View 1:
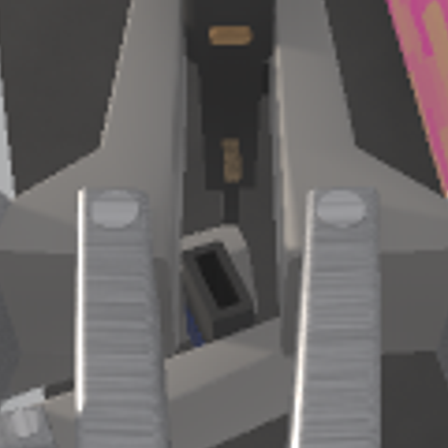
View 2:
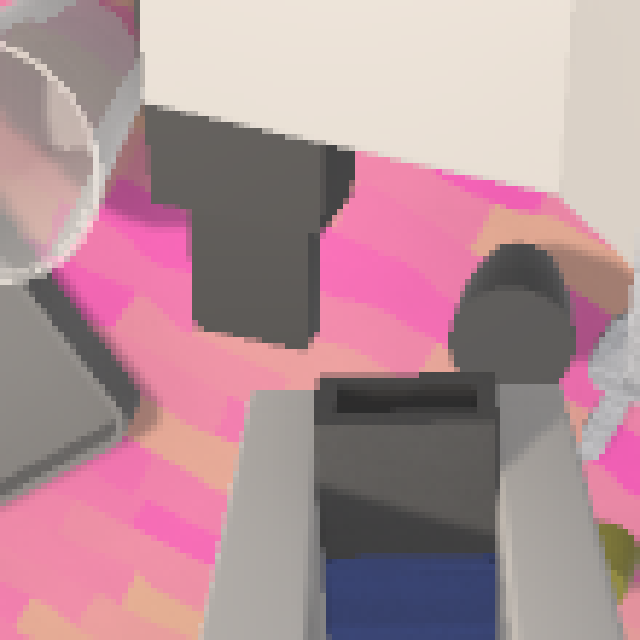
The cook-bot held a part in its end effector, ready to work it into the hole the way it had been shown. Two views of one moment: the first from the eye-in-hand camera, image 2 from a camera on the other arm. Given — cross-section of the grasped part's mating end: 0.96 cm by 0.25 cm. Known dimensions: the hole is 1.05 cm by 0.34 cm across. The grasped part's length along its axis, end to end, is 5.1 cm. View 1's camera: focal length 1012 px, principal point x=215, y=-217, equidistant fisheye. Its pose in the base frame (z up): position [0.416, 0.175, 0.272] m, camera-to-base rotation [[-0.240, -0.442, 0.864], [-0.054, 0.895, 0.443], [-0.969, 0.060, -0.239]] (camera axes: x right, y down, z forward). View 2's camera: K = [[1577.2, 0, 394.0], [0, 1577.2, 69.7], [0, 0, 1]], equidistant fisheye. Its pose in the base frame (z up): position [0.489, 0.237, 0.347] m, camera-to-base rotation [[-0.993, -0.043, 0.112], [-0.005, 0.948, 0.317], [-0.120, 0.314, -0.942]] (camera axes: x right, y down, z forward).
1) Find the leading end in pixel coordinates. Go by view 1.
x=228, y=202
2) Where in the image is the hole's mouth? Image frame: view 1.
x=216, y=279
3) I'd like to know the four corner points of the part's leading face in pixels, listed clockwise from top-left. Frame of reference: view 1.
x=219, y=180, x=234, y=179, x=238, y=226, x=222, y=226
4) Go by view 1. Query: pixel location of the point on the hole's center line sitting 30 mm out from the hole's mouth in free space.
x=210, y=141
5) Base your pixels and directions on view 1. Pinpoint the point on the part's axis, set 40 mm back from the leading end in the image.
x=227, y=10
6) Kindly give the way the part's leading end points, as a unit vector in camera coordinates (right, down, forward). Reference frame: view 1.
[0.01, 0.88, 0.48]
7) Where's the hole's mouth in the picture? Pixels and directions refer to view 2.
x=406, y=398
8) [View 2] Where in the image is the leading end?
x=256, y=332
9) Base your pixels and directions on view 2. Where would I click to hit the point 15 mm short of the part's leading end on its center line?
x=252, y=160
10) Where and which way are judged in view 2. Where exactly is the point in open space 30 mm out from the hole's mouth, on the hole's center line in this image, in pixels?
x=397, y=24
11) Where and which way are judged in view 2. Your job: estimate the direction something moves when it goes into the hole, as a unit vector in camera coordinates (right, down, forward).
[0.02, 0.92, 0.39]
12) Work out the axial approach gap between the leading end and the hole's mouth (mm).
2 mm
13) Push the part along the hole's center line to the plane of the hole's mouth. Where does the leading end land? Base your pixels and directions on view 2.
x=258, y=354
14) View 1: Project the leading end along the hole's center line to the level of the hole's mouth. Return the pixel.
x=228, y=211
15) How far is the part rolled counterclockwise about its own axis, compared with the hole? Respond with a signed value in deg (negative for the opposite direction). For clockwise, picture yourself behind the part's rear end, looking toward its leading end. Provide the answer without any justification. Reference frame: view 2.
-19
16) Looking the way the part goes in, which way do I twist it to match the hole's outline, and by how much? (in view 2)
Counterclockwise, 19°
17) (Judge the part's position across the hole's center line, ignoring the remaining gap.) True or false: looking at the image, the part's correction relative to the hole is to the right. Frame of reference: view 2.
True
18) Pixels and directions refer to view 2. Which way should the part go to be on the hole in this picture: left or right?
right
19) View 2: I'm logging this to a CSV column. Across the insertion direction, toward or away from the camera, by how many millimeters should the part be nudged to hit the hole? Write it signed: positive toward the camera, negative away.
7
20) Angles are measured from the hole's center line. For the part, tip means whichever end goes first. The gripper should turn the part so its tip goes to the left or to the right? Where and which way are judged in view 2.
So the tip goes to the right.
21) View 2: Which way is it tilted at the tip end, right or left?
left
